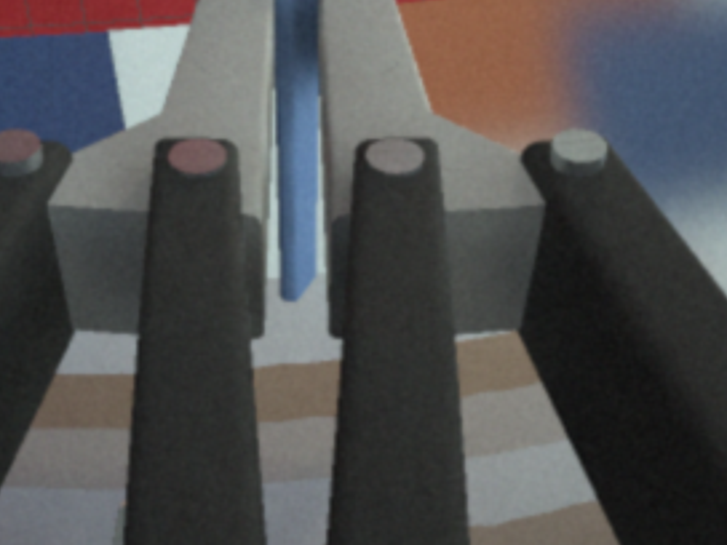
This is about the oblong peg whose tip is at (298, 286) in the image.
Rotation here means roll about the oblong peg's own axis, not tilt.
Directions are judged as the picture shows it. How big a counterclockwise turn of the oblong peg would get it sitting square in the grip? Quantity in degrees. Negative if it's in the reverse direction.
+28

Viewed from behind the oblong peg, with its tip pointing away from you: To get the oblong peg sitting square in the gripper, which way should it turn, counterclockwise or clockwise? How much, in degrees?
28° counterclockwise
